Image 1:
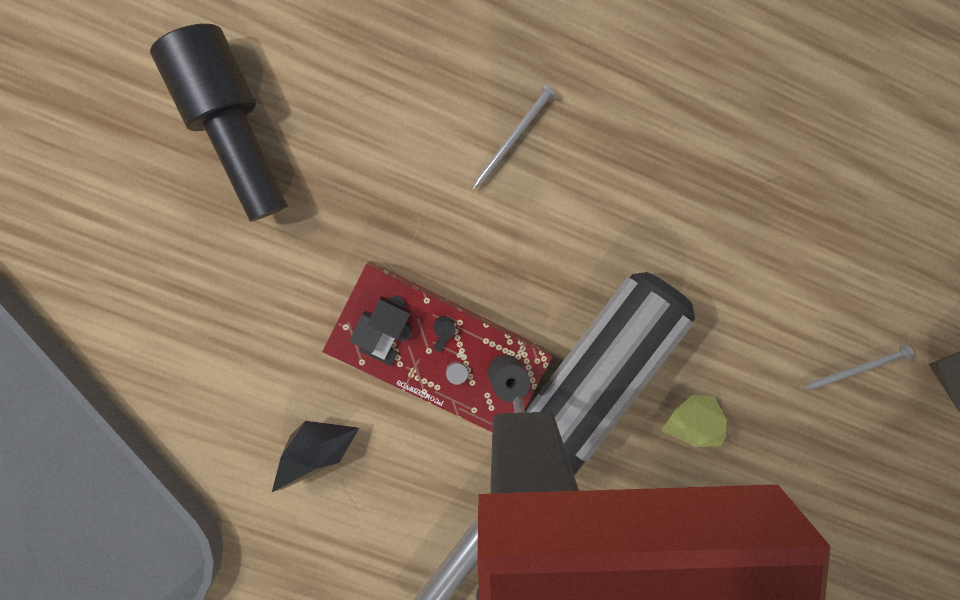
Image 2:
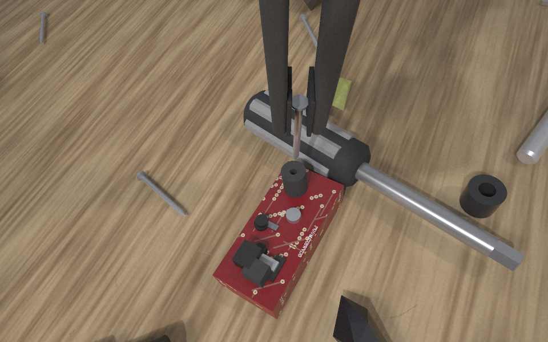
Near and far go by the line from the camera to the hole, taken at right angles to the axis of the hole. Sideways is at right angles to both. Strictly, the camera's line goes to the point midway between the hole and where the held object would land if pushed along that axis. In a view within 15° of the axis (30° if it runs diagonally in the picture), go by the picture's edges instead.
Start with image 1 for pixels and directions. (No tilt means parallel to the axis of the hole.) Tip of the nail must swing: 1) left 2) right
1
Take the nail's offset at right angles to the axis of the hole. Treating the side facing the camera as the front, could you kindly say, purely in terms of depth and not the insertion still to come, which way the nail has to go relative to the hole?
Toward the front
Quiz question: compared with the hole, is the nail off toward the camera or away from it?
Away from it
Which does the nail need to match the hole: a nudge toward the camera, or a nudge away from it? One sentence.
It needs a nudge toward the camera.
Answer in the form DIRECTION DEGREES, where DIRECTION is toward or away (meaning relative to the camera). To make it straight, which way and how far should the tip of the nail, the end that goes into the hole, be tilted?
away 3
